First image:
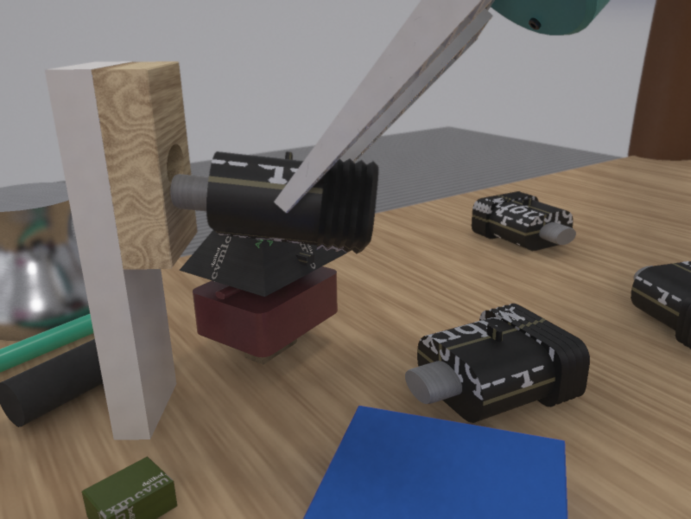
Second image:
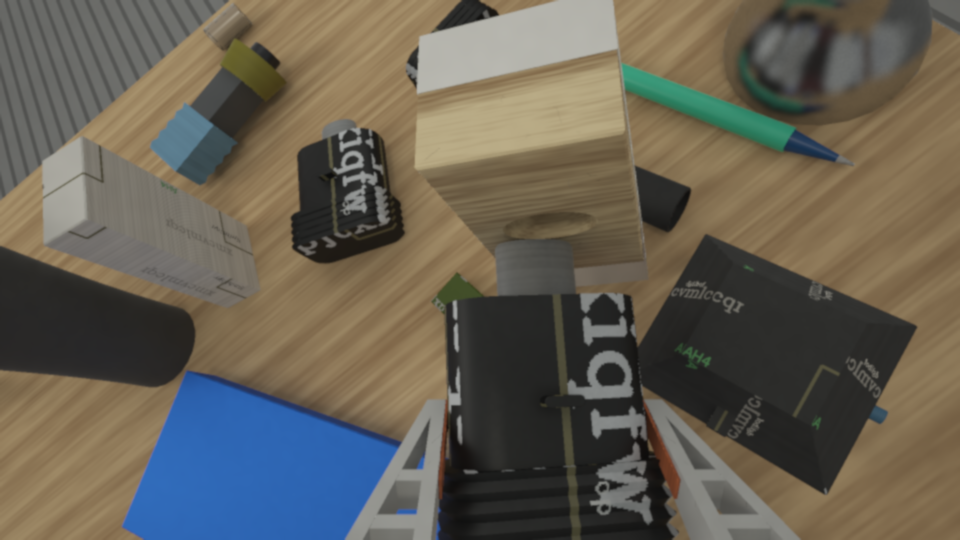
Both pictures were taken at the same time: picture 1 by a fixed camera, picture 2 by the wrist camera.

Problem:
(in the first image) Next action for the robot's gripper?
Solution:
Swing the held object's tail end 7° up in the image and 2° toward the camera, pivoting on its tip. Twist it 26° counterclockwise, as seen from its tail end. Shift the held object 8.9 mm up in the image and 3.7 mm away from the camera. Then guide it straight in.
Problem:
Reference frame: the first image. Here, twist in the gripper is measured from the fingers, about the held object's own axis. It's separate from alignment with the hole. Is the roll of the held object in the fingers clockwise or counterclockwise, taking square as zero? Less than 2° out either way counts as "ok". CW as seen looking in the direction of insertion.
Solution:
clockwise
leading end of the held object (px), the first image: [177, 191]
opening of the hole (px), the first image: [175, 165]
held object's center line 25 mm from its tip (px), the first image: [249, 199]
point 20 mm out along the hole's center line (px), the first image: [233, 164]
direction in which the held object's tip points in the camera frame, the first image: [-0.99, -0.10, -0.05]
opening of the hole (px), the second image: [549, 226]
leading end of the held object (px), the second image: [533, 245]
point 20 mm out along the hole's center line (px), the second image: [553, 310]
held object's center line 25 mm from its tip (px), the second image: [540, 347]
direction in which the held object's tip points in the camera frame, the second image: [-0.05, -0.98, 0.22]
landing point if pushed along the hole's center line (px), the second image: [533, 241]
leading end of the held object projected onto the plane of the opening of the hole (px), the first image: [174, 191]
